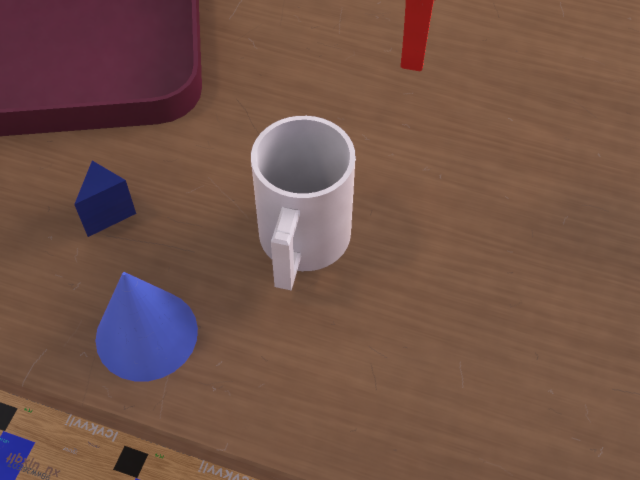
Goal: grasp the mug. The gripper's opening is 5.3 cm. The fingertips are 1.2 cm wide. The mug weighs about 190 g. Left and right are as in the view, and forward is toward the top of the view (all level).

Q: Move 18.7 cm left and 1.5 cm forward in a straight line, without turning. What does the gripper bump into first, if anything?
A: Nothing
